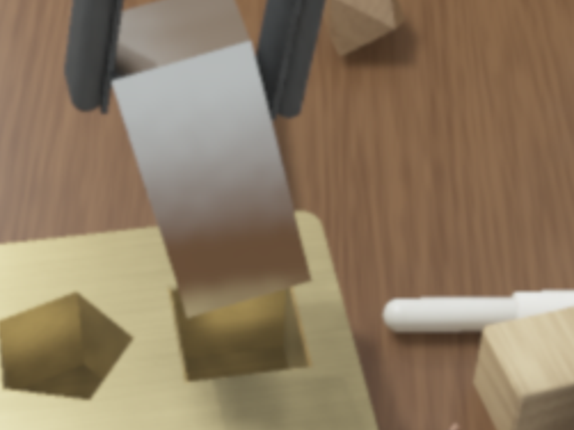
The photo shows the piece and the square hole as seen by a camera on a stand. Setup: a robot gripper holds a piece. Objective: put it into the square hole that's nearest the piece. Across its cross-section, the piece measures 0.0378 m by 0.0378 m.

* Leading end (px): (238, 262)
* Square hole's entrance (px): (238, 325)
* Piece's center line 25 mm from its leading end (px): (219, 195)
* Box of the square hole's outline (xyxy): [170, 273, 309, 380]
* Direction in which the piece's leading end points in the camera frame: [0.23, 0.79, 0.56]
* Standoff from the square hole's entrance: 32.3 mm
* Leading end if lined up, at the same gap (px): (239, 256)

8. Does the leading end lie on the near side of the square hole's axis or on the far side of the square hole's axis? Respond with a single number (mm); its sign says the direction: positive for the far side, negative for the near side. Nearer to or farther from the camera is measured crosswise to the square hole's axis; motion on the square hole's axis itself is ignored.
-2.3

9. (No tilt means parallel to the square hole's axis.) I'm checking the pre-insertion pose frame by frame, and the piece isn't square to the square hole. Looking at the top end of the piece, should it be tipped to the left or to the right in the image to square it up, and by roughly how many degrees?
To the right, about 13.4°

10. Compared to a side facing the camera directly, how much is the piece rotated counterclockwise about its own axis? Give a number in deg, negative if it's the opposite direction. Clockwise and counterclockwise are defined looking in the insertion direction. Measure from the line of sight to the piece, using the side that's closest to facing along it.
+0.4

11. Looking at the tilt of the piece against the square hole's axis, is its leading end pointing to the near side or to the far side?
Near side

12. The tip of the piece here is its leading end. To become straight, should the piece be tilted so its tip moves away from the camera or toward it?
It should be tilted so its tip moves away from the camera.
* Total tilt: 17.4°
